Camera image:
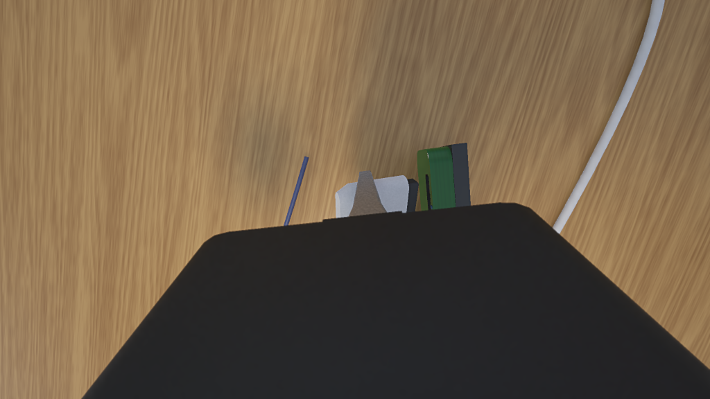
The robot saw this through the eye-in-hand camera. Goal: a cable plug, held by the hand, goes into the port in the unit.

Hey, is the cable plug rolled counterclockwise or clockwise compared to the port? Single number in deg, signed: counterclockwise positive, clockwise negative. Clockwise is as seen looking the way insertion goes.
-22

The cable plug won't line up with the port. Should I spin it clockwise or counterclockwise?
Spin it 22° counterclockwise.

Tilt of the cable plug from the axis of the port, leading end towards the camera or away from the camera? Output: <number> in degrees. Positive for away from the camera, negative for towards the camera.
22

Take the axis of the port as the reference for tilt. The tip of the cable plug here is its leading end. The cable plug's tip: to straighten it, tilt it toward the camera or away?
Toward, by 22°.

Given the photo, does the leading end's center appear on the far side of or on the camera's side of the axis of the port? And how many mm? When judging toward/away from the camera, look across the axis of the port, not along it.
Unclear from this view: probably between 13.0 mm to the camera's side and 0.0 mm. I'd look again from closer, or from another side.

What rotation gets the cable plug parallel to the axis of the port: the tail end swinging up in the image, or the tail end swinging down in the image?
Up

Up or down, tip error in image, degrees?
Up 4°

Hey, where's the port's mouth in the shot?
[429, 204]

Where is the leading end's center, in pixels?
[412, 207]

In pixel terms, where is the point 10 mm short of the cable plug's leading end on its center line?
[395, 210]

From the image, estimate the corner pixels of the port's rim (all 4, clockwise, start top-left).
[425, 174], [428, 175], [433, 235], [430, 231]

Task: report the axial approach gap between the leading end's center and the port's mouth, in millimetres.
10.4

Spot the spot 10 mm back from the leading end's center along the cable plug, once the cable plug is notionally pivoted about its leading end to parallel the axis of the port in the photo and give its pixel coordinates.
[393, 209]

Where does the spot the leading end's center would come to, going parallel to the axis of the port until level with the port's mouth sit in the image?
[431, 205]
